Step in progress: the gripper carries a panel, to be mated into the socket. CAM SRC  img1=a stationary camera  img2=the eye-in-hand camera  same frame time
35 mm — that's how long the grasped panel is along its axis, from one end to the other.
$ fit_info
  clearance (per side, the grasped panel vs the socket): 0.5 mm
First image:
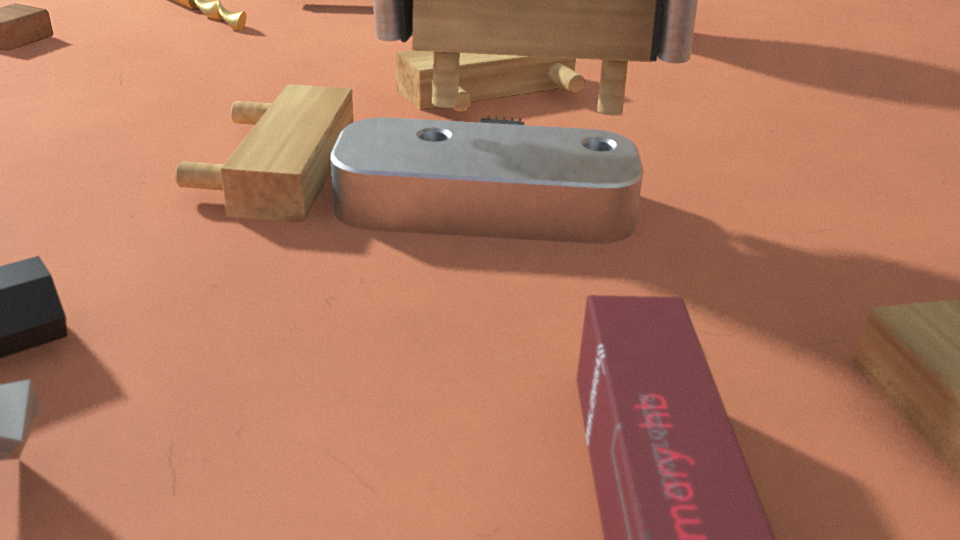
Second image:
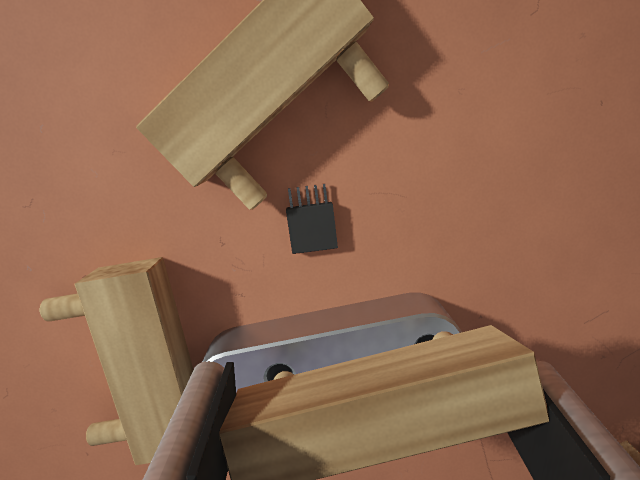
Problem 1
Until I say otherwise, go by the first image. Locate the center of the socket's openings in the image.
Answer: [516, 139]
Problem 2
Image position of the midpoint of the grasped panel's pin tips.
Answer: [527, 109]
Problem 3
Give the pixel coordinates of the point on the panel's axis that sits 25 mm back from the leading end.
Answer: [534, 11]
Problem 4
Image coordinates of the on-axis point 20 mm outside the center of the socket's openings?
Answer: [521, 65]
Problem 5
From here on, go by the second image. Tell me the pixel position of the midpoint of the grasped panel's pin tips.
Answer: [364, 363]
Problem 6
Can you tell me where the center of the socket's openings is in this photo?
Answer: [354, 362]
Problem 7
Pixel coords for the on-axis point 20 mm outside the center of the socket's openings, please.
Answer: [364, 407]
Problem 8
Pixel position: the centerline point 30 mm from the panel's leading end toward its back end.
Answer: [380, 415]
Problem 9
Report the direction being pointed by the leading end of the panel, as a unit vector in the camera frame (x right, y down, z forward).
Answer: [0.00, -0.05, 1.00]
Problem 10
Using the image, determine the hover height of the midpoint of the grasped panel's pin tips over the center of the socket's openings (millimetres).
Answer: 7 mm
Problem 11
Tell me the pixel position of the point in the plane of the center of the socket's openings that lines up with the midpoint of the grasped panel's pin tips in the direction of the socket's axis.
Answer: [361, 349]
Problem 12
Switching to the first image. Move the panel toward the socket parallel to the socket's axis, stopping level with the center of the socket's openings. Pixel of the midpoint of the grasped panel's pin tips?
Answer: [525, 134]
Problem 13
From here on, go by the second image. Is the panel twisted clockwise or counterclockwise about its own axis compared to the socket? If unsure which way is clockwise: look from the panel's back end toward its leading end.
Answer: Counterclockwise
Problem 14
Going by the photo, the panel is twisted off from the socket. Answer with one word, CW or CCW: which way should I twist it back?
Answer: CW
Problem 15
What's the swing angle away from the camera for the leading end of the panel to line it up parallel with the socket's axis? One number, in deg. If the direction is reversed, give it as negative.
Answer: -12
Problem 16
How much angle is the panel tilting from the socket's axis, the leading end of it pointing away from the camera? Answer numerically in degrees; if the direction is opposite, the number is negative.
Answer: 12
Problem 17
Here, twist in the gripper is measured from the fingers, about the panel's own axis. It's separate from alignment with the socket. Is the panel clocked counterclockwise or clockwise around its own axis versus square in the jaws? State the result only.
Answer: Counterclockwise
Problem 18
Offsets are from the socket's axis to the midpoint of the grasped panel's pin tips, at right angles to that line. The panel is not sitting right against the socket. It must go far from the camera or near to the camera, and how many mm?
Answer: Far from the camera, by 4 mm.
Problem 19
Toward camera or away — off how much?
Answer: 4 mm toward the camera.
